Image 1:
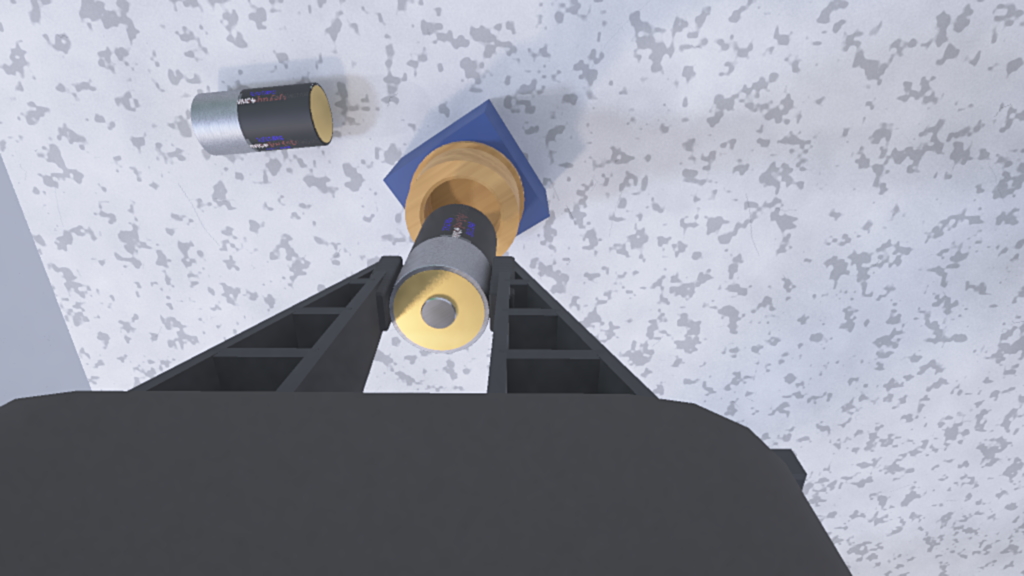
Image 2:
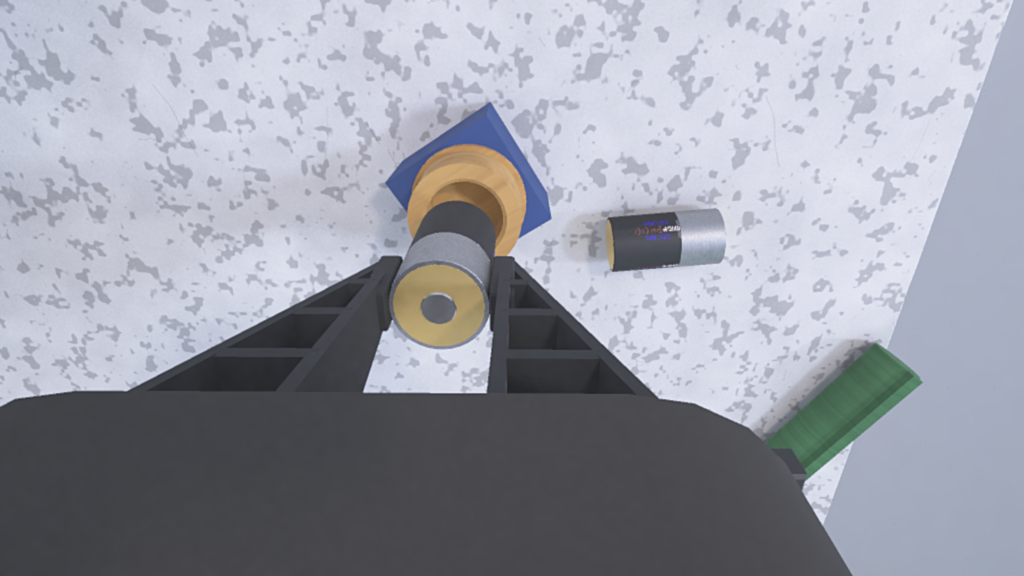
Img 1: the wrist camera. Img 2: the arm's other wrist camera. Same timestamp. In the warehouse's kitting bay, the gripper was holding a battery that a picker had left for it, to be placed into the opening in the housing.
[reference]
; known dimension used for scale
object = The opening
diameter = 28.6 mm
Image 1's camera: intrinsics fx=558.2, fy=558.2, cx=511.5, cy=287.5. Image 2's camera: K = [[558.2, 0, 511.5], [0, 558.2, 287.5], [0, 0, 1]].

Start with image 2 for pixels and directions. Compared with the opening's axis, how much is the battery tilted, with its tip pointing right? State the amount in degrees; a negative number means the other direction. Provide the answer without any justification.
0
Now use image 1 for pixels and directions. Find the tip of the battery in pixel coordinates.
x=458, y=240
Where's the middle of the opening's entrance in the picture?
x=462, y=217
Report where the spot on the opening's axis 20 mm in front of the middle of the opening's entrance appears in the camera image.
x=456, y=236
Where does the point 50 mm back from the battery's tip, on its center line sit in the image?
x=438, y=311
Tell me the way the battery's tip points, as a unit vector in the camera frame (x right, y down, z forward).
[0.01, -0.44, 0.90]
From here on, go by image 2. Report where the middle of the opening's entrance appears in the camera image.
x=464, y=220
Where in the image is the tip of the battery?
x=457, y=237
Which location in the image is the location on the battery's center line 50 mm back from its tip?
x=439, y=307
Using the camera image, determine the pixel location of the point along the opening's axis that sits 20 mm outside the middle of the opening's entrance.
x=459, y=239
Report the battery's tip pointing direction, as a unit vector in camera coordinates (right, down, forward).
[0.01, -0.44, 0.90]
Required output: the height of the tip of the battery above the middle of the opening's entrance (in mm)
20.7 mm
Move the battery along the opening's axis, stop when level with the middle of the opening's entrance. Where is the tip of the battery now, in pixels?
x=462, y=217
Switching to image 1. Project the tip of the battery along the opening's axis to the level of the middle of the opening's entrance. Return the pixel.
x=463, y=220
